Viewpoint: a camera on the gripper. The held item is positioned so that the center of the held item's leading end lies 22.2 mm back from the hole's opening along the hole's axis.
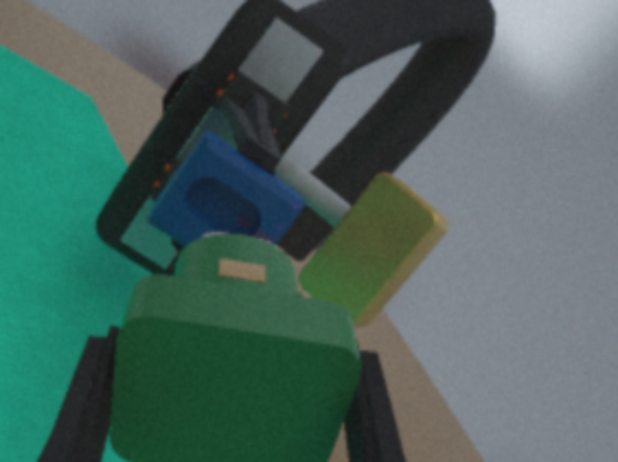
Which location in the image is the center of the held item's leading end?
(237, 255)
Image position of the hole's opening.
(223, 209)
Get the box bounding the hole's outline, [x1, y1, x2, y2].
[185, 177, 261, 240]
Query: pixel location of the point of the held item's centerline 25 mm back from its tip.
(234, 315)
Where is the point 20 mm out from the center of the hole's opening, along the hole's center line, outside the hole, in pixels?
(225, 230)
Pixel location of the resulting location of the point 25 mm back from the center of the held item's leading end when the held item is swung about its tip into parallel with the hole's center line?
(242, 294)
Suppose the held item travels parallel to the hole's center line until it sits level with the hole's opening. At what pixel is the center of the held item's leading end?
(233, 229)
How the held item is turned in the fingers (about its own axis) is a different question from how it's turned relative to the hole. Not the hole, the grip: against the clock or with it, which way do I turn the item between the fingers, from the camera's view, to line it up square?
against
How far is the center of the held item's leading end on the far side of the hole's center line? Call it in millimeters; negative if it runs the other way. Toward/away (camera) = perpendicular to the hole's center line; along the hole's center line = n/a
6
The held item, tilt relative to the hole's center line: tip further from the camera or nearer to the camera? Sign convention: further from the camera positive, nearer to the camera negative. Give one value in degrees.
-10.5
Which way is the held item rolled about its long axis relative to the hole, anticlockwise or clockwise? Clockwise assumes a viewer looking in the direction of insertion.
Anticlockwise
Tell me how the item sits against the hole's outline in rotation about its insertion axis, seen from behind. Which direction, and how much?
Counterclockwise, 26.2 degrees
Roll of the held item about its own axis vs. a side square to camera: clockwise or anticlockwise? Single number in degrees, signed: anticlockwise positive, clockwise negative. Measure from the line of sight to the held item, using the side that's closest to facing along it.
-6.8
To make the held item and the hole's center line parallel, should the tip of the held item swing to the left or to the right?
Left
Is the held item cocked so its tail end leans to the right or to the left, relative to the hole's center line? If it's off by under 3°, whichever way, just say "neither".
Left
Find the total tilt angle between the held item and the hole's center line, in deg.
11.6°
